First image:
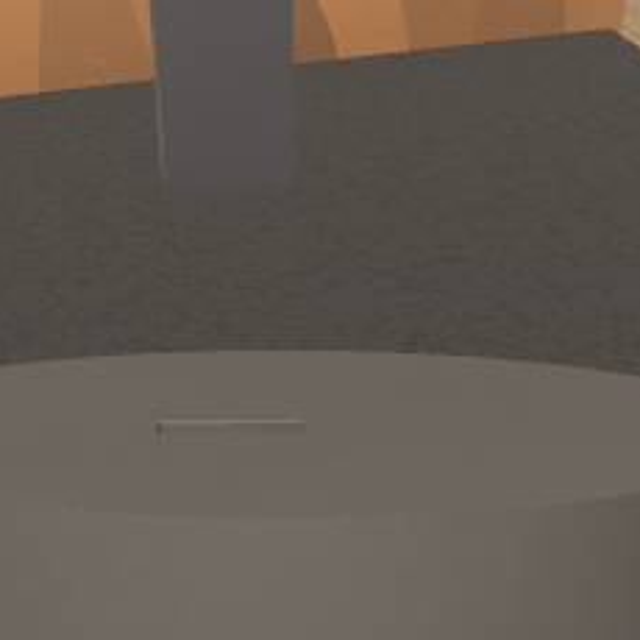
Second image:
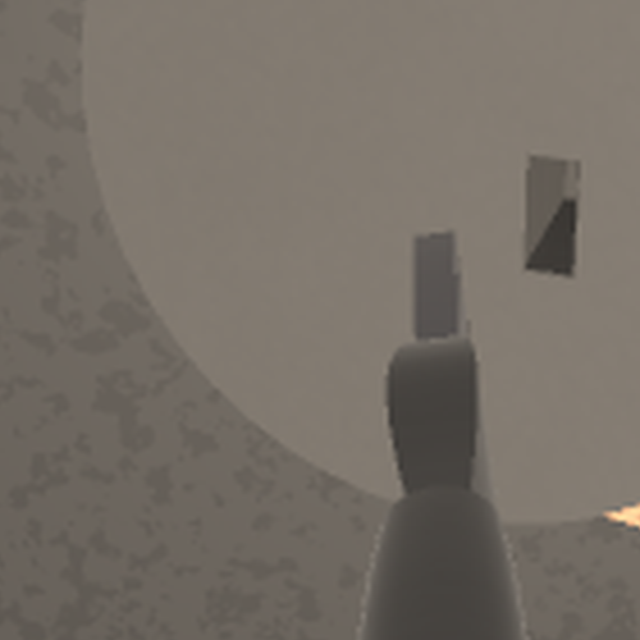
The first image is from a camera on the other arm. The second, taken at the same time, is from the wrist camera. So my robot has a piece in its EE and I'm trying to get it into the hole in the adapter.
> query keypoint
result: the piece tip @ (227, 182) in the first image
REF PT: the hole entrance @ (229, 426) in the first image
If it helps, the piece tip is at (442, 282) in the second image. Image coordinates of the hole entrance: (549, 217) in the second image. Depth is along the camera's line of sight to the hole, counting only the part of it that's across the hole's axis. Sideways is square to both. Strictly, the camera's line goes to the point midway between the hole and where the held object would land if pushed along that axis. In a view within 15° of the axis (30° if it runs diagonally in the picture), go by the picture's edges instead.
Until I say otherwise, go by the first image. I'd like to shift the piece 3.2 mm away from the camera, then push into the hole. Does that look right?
Not yet. That move goes the wrong way. Tilt the piece's rear end 16 deg away from the camera, pivoting on its tip. Turn it 9 deg clockwise, as seen from its rear end. Move the piece 3.2 mm toward the camera. Then slide it straight in.
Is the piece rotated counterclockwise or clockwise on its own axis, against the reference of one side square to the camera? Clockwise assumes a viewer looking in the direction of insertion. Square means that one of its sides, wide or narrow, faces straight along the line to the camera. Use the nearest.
counterclockwise
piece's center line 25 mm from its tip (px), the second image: (448, 567)
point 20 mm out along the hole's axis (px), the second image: (445, 395)
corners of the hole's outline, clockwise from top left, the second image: (526, 155), (578, 163), (572, 276), (522, 269)
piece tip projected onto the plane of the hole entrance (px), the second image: (490, 207)
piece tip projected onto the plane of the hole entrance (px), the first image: (232, 413)
